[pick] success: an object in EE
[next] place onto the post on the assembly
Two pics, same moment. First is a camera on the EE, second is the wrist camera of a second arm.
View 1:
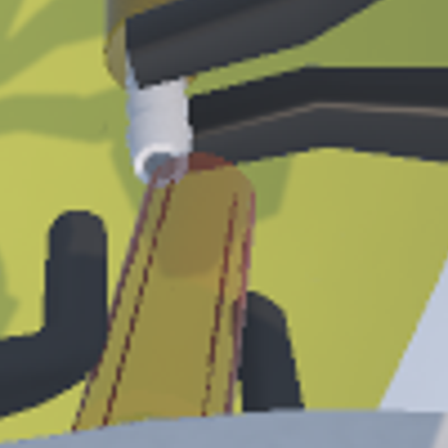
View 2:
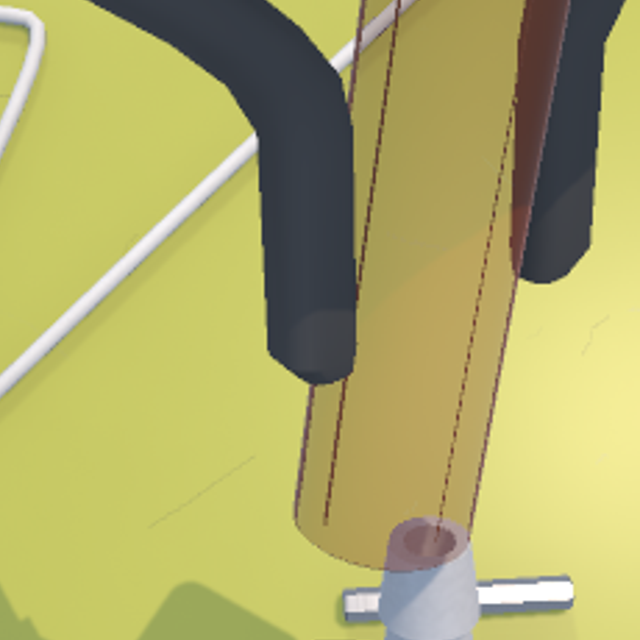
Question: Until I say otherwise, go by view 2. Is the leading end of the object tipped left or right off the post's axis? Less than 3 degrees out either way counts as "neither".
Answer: Left
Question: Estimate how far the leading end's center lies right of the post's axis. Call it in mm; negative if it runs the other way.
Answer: -4
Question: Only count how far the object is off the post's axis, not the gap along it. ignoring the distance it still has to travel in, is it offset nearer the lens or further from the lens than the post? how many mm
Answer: nearer the lens, 4 mm
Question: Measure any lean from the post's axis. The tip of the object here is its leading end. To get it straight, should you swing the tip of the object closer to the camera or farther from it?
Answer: farther
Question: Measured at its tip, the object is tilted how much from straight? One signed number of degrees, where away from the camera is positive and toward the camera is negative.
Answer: -7°
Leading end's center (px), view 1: (200, 202)
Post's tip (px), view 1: (160, 165)
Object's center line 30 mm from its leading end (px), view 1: (169, 350)
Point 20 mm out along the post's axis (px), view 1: (165, 267)
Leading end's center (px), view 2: (381, 525)
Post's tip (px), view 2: (429, 540)
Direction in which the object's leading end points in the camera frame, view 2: [-0.11, 0.91, 0.40]
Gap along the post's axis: 4 mm
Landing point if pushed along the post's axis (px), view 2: (381, 570)
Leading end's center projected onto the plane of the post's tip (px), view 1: (198, 182)
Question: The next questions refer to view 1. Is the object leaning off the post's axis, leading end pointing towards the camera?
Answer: No
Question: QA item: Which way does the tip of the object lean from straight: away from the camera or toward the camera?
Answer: The tip leans 7° away from the camera.
